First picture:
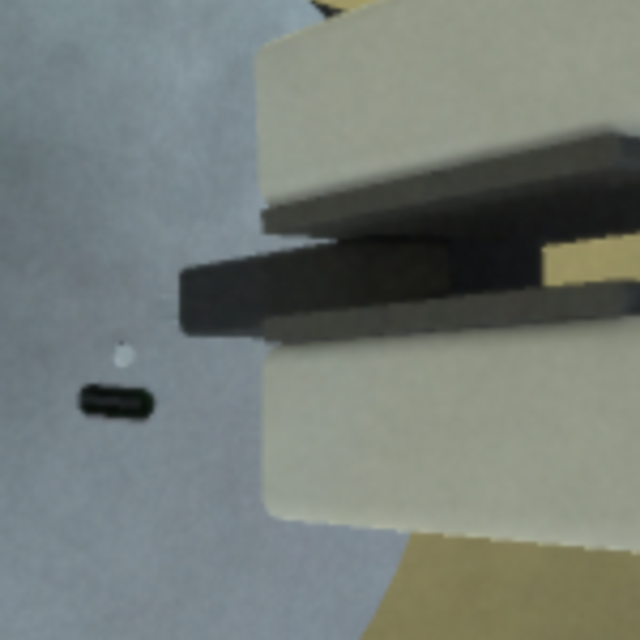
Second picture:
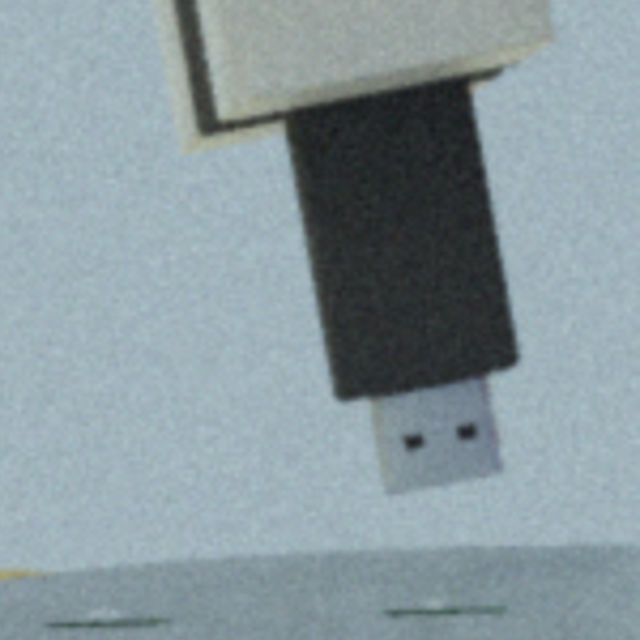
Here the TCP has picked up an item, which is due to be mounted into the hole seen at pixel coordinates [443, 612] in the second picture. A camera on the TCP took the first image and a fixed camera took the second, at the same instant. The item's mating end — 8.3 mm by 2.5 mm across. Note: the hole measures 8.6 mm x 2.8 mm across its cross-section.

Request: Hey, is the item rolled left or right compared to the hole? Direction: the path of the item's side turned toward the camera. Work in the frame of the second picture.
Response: right

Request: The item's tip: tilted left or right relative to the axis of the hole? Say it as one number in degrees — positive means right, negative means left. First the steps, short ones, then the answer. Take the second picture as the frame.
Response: Tip at [445, 485]
20 mm back along its center line: [393, 200]
If it were straight, that would be at [444, 193]
The difference has a component of 50.7 px left
At about 15.06 px/mm, that's 50.7 / 15.06 = 3.4 mm
Its back end leans asin(3.4 / 20) = 10° that way, so its tip points right
Answer: 10

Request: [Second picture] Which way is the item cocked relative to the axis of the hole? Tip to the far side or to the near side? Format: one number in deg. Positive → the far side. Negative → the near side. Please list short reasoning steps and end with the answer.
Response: If it were straight, the item would be seen about 85° from end-on
It's seen about 90° from end-on
Its back end leans 90 - 85 = 5° to the far side, so its tip points to the near side
Answer: -5

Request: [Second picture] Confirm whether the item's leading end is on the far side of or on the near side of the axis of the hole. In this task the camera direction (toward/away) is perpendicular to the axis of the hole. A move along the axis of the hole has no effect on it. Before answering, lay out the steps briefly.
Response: The second picture: tip at [445, 485], hole at [443, 612]
The first picture: tip at [196, 310], hole at [116, 402]
Let g be the gap along the axis, d the offset away from the second picture's camera, and s the offset to the right in the second picture
s ≈ 0.2 mm
In the second picture it looks 8.8 mm out along the axis: 0.99 g + 0.11 d = 8.8
In the first picture it looks -8.8 mm across the axis (down is positive): -1.0 d + 0.04 s = -8.8
Solving: g = 7.9 mm, d = 8.8 mm
Answer: far side
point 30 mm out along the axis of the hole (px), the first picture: [359, 449]
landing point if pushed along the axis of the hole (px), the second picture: [446, 597]
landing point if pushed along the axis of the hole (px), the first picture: [139, 304]

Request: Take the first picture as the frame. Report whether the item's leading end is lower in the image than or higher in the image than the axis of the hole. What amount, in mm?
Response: higher, 8.8 mm

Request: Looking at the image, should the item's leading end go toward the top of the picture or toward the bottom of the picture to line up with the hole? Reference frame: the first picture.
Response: down
